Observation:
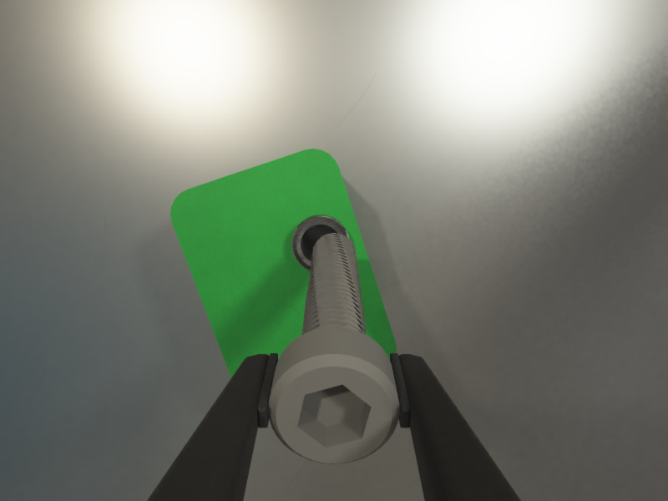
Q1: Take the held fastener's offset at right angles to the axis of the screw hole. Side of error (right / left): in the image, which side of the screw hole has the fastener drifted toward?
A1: Right
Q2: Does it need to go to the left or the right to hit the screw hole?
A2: left
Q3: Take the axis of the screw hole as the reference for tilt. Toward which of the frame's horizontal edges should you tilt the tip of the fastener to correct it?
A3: Toward the bottom edge
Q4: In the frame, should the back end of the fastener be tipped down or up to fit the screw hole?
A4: up
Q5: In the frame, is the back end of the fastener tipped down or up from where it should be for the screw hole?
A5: down
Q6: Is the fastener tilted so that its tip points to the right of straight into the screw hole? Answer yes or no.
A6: yes
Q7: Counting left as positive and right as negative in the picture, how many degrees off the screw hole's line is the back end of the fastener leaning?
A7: 2.1°
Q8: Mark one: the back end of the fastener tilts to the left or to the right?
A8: left
